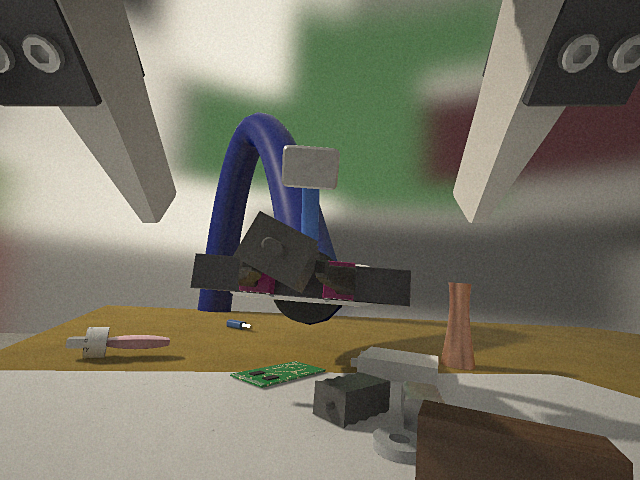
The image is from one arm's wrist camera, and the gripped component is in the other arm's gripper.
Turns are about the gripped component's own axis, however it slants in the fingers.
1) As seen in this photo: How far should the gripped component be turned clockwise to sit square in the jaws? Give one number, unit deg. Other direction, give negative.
-24
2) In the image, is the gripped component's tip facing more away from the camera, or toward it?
Toward
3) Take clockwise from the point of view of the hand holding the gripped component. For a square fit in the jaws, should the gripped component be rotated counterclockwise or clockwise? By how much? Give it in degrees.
Clockwise, 24°
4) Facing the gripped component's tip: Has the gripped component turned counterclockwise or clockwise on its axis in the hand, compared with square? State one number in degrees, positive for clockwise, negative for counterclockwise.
24
